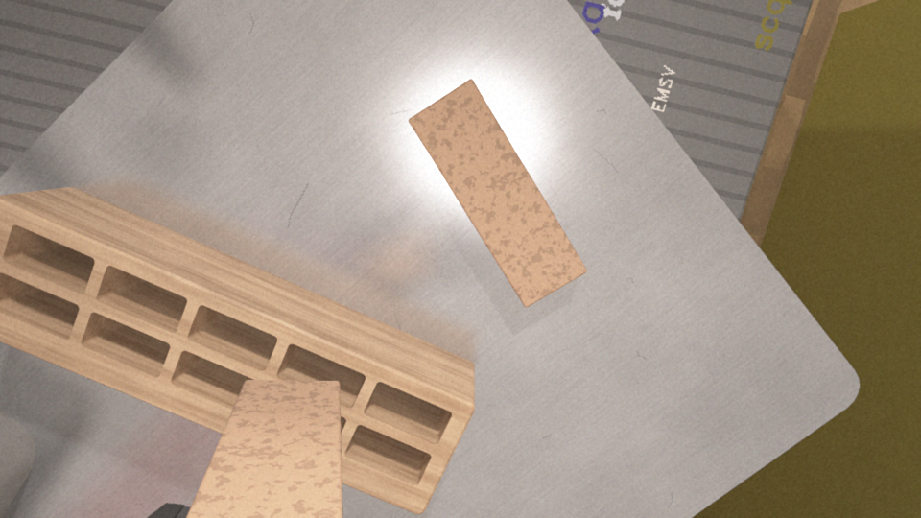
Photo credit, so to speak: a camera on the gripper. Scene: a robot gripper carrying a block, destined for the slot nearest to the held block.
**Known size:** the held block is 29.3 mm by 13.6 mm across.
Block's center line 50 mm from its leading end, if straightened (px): [226, 493]
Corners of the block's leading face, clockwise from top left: [246, 381], [337, 382], [335, 417], [245, 418]

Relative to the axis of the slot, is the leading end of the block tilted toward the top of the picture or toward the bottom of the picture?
Down

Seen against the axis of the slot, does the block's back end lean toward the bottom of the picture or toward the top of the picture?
Up
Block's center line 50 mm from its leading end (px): [276, 480]

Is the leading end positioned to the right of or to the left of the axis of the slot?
Left
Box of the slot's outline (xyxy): [275, 342, 367, 409]
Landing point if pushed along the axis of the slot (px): [314, 367]
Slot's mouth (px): [321, 376]

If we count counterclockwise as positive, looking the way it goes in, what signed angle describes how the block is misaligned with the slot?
18.9°

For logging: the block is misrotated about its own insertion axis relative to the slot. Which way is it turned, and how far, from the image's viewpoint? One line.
counterclockwise 18.9 degrees
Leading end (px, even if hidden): [292, 399]

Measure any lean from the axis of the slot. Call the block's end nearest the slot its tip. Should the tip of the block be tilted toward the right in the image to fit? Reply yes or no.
yes

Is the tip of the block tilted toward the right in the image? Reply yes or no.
no
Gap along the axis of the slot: 26.4 mm

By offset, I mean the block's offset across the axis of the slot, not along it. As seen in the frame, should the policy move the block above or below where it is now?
Below

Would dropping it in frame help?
Yes
